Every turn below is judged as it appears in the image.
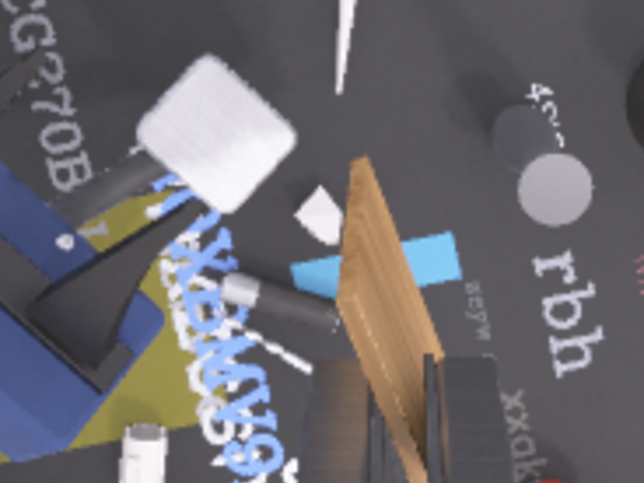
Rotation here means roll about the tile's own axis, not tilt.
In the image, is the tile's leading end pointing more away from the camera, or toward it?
away
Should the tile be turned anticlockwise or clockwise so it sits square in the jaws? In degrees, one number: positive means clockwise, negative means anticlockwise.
19
